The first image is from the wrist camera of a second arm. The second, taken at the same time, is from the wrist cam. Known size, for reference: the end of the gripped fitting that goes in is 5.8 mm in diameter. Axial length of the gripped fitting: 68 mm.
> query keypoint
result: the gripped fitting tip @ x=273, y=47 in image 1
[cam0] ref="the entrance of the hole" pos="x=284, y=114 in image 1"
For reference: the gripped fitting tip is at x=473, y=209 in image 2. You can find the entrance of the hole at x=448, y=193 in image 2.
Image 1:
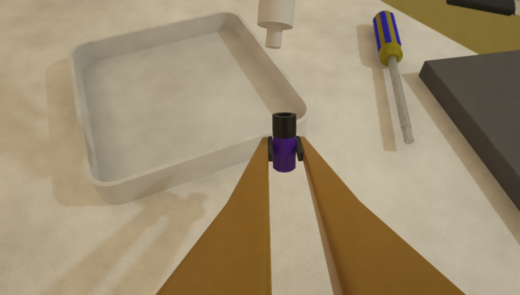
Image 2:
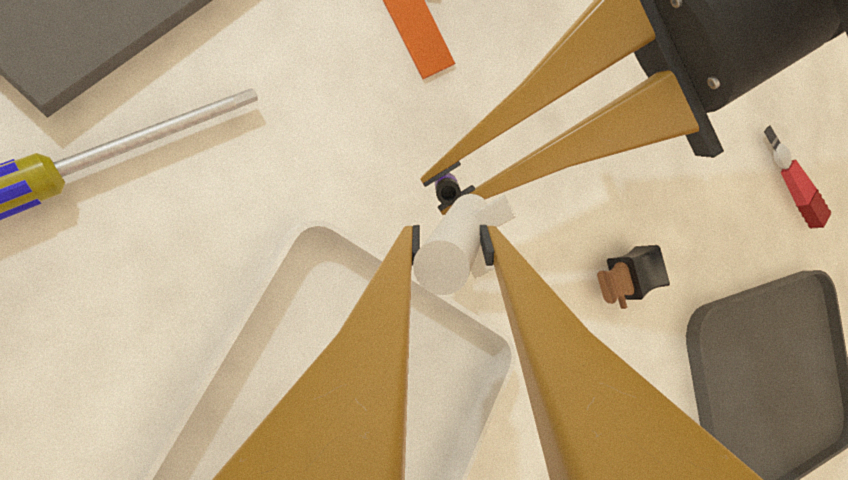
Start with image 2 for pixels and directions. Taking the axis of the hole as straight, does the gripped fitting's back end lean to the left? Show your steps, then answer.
Tip at x=473, y=209
50 mm back along its center line: x=452, y=247
If it were straight, that would be at x=491, y=248
The difference has a component of 38.2 px to the left
At about 3.83 px/mm, that's 38.2 / 3.83 = 10.0 mm
Its back end leans asin(10.0 / 50) = 12° that way, so its tip points to the right
Answer: yes

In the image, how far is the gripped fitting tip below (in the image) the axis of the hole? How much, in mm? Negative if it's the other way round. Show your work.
Tip at x=473, y=209, hole at x=448, y=193
Gap along the axis ≈ 26.7 mm
Pushed straight in, it lands at x=467, y=195
Its miss has a component of 2.1 px toward the bottom of the picture
Scale that way ≈ 2.51 px/mm
Offset = 2.1 / 2.51 = 0.8 mm
Answer: 0.8
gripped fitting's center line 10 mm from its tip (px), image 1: x=275, y=19
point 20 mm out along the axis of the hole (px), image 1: x=284, y=64
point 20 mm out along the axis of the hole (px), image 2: x=451, y=203
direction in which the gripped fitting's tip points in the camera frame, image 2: [0.19, -0.25, 0.95]
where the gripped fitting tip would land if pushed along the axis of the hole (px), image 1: x=273, y=118

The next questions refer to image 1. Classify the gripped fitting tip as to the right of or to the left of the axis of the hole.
left

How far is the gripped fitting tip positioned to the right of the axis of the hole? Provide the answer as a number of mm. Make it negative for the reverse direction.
-4.3
